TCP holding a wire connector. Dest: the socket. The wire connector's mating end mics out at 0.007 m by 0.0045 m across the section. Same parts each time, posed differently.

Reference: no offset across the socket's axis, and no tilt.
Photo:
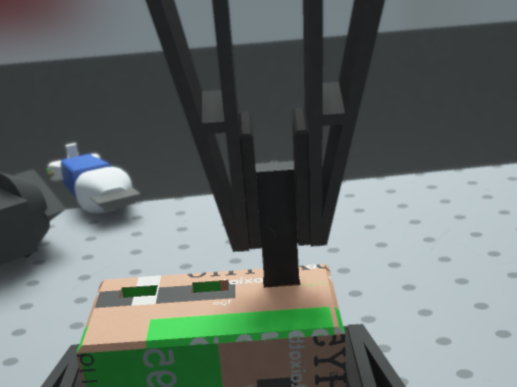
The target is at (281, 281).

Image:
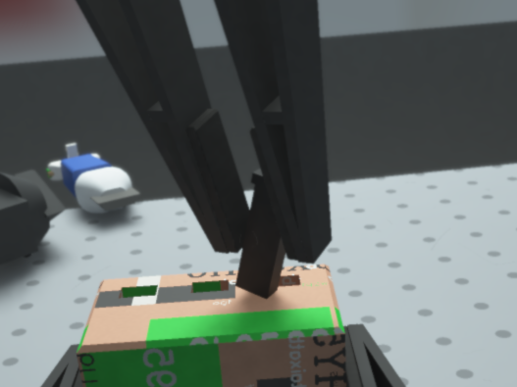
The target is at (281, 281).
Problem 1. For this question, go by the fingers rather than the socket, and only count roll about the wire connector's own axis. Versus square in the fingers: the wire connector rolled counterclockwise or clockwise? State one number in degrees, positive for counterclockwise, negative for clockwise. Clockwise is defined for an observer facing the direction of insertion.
7
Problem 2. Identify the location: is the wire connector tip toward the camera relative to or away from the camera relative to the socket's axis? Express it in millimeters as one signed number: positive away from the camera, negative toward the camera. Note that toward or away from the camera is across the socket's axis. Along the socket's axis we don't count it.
-5
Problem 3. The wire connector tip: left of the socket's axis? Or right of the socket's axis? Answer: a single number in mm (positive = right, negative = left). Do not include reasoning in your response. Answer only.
-5
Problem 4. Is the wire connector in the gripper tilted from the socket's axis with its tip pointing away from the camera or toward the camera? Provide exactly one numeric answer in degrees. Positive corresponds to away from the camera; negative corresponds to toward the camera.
4
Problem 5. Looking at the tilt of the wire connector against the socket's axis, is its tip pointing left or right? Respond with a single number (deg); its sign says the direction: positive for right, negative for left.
-14
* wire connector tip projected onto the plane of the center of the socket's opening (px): (256, 294)

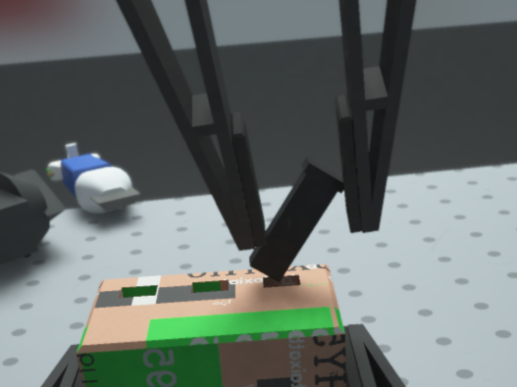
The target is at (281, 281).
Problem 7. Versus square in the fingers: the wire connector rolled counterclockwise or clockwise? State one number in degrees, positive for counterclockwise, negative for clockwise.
4
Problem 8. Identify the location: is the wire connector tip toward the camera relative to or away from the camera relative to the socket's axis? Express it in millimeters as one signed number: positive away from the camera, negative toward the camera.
1
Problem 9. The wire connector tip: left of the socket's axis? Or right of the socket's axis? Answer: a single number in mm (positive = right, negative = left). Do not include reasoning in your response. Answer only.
-3
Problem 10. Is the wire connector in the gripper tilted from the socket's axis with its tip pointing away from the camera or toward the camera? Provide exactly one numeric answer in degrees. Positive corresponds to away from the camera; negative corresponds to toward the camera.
-4
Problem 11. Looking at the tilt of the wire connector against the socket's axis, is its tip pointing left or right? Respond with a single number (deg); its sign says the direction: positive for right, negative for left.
-34
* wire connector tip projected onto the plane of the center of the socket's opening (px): (264, 279)

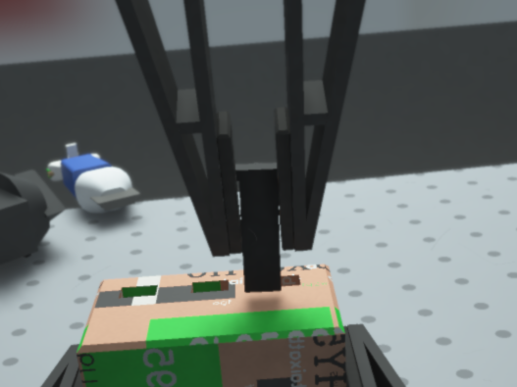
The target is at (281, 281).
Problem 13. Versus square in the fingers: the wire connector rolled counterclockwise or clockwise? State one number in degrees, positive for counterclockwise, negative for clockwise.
0
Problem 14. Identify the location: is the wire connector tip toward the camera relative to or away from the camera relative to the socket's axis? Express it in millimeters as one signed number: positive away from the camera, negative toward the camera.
-7
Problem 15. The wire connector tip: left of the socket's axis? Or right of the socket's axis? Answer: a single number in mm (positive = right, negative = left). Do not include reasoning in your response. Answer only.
-4
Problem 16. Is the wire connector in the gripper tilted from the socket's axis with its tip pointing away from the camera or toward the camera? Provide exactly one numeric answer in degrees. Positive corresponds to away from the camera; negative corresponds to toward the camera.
-5
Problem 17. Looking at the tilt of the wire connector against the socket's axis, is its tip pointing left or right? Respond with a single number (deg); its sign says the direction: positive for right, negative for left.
-2
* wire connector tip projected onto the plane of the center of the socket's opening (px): (263, 297)

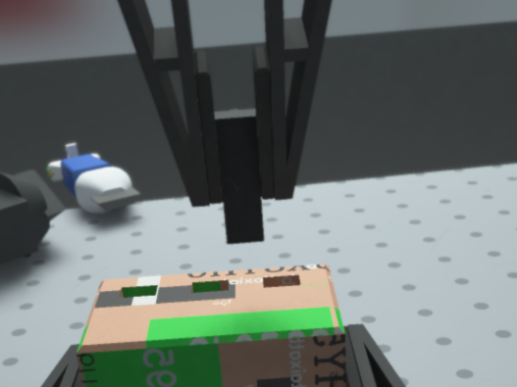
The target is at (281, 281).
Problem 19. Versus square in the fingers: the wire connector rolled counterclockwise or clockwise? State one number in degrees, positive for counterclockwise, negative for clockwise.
0
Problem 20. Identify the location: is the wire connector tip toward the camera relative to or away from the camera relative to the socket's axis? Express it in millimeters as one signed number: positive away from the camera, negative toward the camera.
-5
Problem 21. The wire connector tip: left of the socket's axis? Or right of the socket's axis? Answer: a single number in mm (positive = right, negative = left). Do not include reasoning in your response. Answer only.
-6
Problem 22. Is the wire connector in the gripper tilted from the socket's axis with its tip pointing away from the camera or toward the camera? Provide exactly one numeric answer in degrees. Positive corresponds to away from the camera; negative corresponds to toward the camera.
0
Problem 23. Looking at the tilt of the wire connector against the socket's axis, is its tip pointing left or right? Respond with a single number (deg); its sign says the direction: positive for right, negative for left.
0
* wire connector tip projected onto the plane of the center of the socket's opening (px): (249, 295)
